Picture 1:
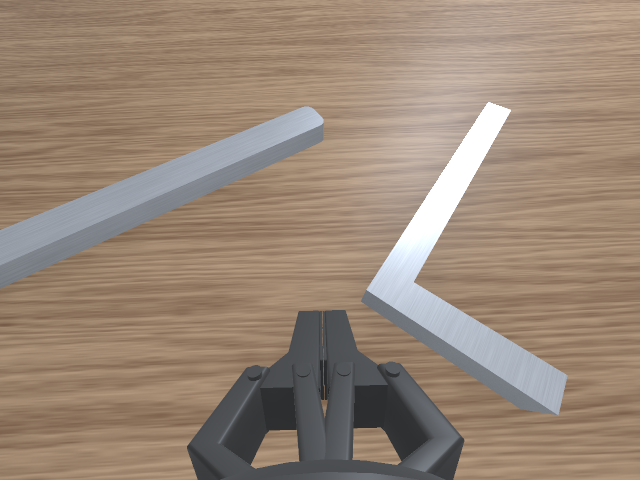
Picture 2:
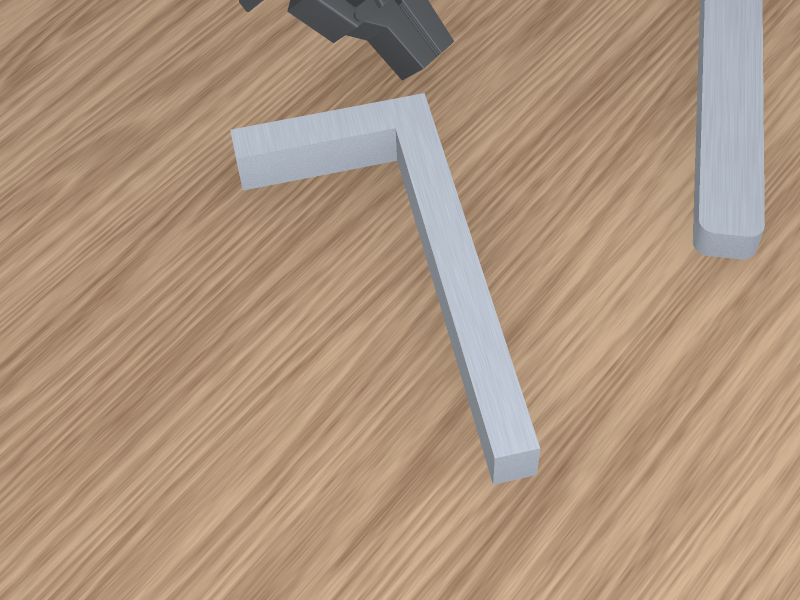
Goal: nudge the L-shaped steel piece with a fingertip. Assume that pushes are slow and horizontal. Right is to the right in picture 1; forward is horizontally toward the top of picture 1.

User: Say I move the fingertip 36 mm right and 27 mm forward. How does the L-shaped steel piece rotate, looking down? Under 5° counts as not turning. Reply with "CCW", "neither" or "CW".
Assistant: neither
